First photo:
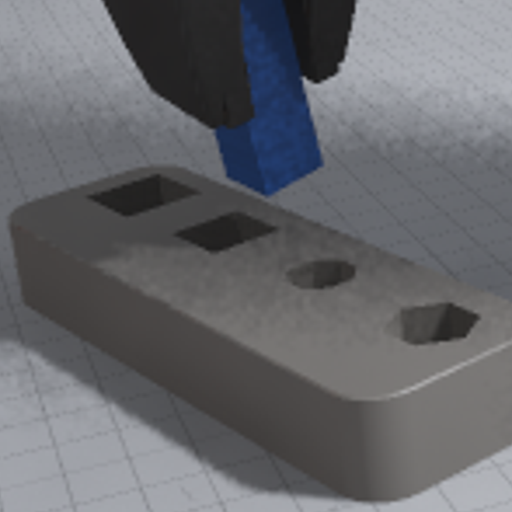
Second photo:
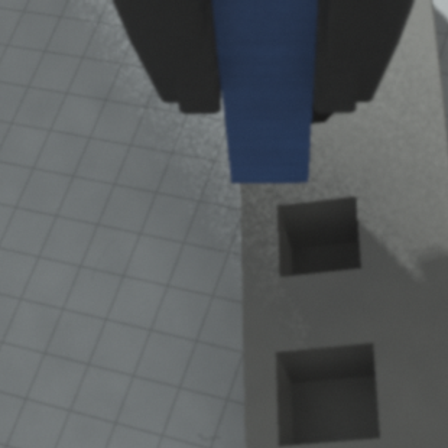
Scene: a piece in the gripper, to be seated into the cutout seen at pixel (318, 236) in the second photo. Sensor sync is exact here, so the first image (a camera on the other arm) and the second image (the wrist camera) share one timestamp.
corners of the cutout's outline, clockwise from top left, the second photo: (276, 205), (356, 196), (361, 268), (279, 277)
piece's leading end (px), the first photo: (275, 171)
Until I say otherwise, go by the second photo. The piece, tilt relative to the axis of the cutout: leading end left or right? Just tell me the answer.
left
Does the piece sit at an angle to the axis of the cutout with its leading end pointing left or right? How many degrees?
left, 11°
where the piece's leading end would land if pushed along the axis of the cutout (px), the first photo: (282, 234)
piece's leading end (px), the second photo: (269, 151)
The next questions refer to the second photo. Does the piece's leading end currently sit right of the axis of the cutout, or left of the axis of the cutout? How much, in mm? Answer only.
left, 4 mm
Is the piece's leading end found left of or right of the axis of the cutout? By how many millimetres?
left, 4 mm
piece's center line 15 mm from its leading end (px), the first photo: (254, 93)
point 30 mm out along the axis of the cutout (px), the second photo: (286, 115)
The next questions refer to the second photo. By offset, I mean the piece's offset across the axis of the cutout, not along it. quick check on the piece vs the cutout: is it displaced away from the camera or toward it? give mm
away from the camera, 10 mm
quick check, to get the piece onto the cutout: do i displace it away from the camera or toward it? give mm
toward the camera, 10 mm
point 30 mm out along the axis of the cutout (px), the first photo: (204, 65)
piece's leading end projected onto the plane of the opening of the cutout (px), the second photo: (282, 193)
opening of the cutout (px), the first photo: (225, 231)
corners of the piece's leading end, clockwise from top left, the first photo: (227, 178), (282, 147), (324, 165), (267, 197)
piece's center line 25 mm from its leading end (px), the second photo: (265, 16)
